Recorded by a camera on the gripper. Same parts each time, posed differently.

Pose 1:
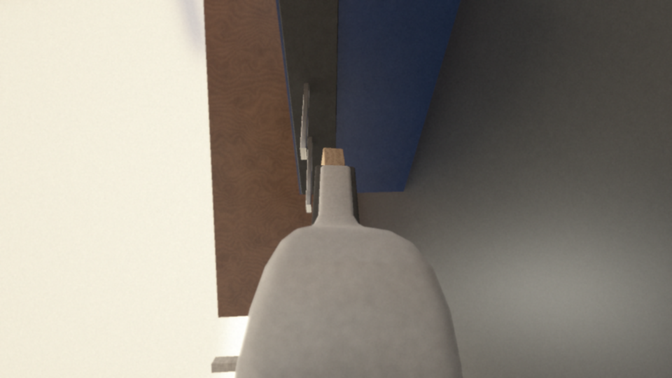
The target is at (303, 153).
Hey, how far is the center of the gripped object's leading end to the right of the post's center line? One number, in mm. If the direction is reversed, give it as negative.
10

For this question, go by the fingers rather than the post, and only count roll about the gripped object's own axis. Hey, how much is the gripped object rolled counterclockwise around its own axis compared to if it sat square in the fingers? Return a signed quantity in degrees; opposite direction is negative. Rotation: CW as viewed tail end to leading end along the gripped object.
-4

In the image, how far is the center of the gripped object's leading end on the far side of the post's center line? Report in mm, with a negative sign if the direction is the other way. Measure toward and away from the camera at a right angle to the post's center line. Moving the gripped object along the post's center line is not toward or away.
-1

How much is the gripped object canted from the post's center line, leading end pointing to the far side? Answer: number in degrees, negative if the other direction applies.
2

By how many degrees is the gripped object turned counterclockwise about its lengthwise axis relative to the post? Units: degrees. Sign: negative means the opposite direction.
-7

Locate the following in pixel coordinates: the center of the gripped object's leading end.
(331, 159)

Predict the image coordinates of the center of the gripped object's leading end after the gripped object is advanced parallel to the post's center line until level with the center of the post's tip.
(331, 151)

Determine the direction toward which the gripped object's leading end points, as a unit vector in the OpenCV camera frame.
[-0.06, -0.72, 0.70]

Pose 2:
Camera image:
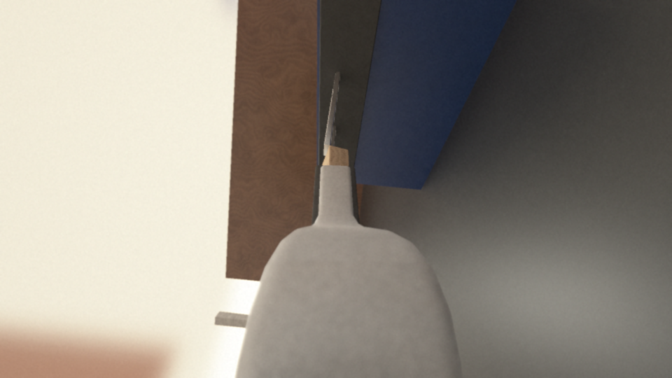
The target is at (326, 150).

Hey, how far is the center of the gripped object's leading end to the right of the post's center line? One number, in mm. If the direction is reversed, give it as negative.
3

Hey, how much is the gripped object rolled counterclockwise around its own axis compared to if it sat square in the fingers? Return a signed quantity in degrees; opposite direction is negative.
-14

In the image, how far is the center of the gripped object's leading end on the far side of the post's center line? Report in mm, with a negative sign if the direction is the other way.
-1

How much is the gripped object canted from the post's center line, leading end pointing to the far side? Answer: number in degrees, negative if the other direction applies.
5

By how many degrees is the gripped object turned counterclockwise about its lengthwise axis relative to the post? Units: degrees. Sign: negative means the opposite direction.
-14

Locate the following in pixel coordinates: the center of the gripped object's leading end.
(334, 158)

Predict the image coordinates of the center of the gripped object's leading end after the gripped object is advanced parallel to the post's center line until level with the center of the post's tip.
(335, 150)

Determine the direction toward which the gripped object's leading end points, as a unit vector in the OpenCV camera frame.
[0.00, -0.74, 0.68]

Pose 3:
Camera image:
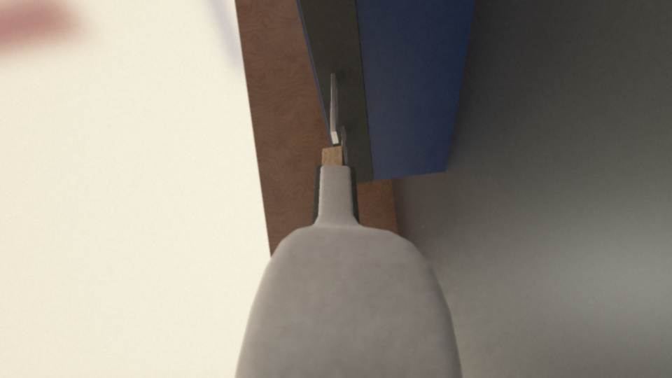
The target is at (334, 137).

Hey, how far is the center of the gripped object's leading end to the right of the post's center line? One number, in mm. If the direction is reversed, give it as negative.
0

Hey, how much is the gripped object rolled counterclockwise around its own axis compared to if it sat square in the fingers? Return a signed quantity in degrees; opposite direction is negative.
13

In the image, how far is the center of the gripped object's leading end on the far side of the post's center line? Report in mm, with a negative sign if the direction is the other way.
0

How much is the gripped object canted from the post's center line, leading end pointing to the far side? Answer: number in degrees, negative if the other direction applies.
0

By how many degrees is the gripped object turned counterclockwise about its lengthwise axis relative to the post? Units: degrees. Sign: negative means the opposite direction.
0

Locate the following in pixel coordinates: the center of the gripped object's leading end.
(334, 157)

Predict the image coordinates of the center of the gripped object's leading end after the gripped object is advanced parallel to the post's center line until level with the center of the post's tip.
(334, 137)

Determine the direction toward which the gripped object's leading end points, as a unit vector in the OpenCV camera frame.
[0.00, -0.74, 0.68]

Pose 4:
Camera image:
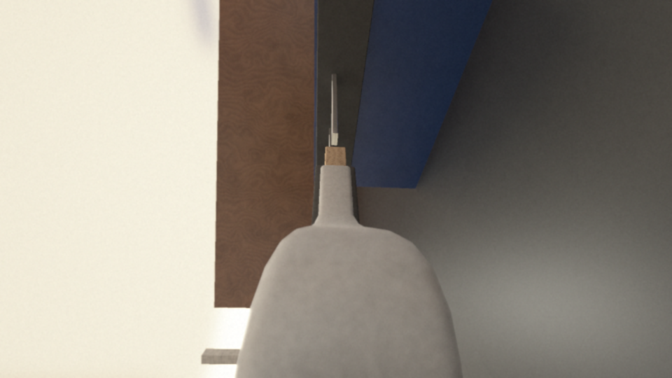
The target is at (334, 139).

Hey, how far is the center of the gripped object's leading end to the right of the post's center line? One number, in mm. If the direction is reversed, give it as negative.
0

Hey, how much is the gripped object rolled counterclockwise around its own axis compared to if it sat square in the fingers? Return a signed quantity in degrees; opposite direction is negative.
0

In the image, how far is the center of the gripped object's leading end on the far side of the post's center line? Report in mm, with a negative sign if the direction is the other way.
0

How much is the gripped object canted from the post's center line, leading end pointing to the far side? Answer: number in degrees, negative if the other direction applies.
0

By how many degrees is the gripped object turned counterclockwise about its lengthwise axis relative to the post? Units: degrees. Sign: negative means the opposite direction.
0

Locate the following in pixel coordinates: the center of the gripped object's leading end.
(334, 157)

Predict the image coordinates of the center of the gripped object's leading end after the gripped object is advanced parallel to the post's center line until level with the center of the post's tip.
(334, 139)

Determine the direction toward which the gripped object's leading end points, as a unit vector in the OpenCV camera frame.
[0.00, -0.74, 0.68]

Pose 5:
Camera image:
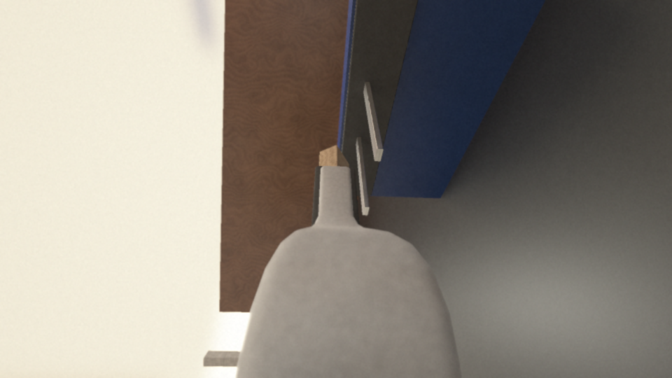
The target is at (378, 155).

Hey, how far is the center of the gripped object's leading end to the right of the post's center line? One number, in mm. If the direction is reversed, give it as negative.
-16

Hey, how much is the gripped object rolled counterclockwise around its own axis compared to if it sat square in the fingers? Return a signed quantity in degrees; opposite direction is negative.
30

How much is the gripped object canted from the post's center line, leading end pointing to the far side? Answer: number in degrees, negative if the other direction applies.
0

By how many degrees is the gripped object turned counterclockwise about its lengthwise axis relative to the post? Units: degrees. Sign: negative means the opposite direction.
30

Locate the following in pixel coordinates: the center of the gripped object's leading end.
(334, 158)

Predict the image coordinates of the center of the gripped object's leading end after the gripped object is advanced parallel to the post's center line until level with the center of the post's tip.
(334, 157)

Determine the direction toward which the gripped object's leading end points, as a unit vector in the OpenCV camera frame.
[0.00, -0.74, 0.68]

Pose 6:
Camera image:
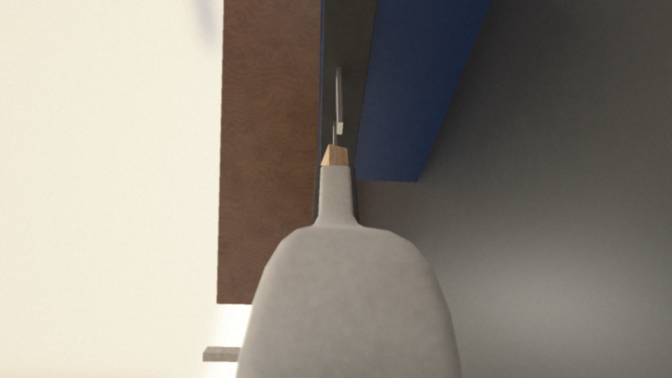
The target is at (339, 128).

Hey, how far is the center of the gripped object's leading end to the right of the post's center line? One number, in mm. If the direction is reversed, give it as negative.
-2

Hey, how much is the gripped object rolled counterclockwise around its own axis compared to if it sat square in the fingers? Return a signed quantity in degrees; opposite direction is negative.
-15

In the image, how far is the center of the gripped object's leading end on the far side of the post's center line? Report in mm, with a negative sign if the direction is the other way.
0

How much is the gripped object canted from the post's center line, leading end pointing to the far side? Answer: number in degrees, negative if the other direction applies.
-2

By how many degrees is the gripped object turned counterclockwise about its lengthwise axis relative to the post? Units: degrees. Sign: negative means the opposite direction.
-15

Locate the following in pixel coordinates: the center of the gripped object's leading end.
(333, 156)

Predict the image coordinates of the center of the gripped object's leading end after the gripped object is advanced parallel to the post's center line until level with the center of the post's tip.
(334, 128)

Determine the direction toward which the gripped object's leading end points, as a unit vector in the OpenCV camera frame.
[-0.02, -0.76, 0.65]
